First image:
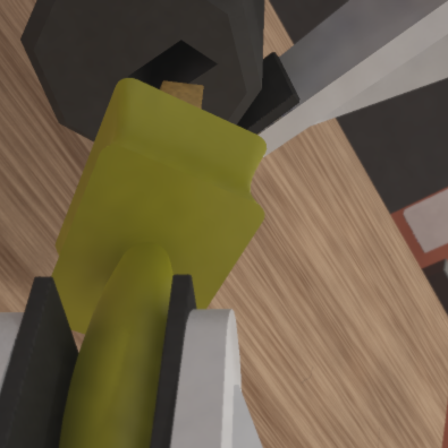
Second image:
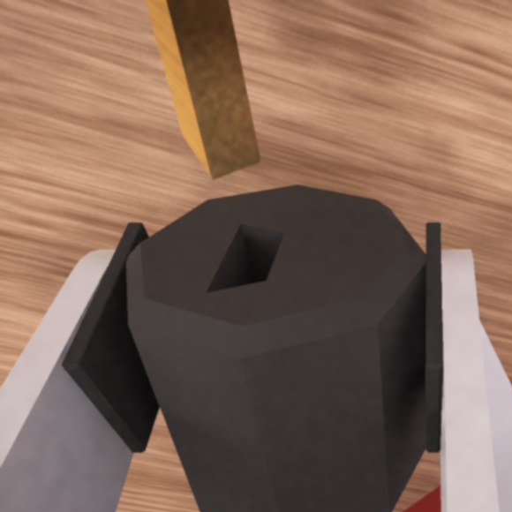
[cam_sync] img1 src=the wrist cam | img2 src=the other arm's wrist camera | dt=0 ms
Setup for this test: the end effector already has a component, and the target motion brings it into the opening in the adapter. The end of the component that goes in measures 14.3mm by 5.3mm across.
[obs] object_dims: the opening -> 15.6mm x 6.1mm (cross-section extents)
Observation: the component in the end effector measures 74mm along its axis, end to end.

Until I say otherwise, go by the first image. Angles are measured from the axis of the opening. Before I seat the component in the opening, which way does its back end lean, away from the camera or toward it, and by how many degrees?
Away from the camera, by 2 degrees.

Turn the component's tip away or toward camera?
away

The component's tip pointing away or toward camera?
toward

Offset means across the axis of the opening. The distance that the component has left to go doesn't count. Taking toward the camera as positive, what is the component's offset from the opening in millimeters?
1.4 mm

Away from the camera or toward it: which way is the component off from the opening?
toward

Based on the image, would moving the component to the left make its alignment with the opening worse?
No

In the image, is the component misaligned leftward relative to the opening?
No

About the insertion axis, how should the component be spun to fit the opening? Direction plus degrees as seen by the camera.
CW 29°

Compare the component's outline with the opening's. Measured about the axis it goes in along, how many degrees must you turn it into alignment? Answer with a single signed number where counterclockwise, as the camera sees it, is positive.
-29 degrees
